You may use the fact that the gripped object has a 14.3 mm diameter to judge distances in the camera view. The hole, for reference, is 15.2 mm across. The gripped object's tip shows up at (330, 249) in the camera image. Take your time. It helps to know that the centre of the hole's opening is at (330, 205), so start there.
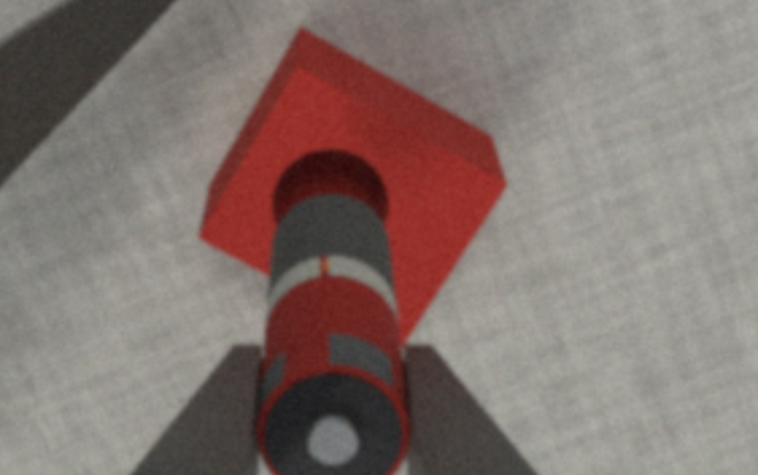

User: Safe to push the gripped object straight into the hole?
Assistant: Yes. It's lined up and straight, so slide it straight in.
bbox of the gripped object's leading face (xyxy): [271, 193, 389, 303]
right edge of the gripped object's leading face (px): (389, 249)
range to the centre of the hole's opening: 21.4 cm
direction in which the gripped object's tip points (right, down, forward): [0.00, -0.40, 0.92]
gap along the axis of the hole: 16.6 mm
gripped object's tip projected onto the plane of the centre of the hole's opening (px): (330, 205)
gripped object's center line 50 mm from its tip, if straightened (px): (331, 436)
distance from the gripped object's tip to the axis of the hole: 0.0 mm
